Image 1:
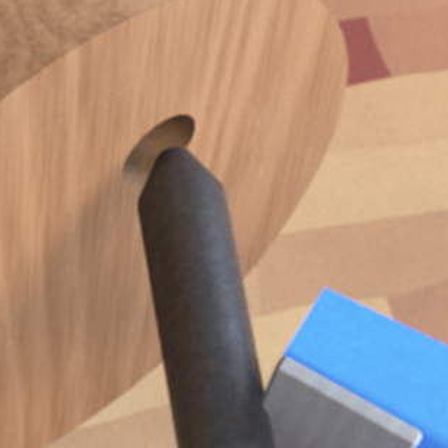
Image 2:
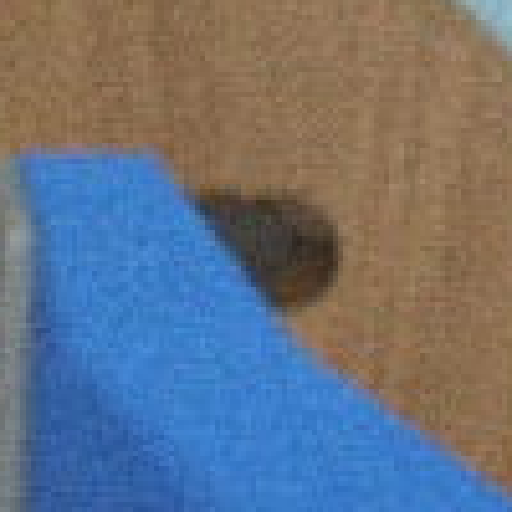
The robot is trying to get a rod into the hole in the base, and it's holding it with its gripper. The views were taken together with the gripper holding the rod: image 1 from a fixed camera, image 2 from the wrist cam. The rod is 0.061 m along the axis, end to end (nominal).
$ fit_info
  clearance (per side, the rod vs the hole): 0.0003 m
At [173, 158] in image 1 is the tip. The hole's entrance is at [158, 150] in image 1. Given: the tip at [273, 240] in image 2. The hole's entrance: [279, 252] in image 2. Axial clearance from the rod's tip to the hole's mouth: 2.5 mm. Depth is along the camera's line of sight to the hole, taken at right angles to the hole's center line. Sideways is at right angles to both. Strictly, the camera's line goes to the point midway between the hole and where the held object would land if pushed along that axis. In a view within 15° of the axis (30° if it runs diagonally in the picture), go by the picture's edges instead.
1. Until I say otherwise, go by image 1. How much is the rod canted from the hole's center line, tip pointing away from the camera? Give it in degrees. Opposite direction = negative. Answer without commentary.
17
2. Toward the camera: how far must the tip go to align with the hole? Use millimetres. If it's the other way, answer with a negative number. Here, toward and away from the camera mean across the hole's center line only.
-1.5
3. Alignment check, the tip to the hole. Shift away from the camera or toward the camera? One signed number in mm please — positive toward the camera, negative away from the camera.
-1.5
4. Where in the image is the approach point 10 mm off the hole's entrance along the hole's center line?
[219, 214]
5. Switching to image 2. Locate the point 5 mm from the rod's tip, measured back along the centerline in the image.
[230, 249]
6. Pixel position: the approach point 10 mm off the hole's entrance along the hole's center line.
[257, 286]
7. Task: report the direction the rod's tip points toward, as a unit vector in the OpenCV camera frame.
[0.80, -0.09, 0.59]
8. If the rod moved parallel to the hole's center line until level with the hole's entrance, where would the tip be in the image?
[278, 232]
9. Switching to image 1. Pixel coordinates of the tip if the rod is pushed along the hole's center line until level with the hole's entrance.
[158, 141]
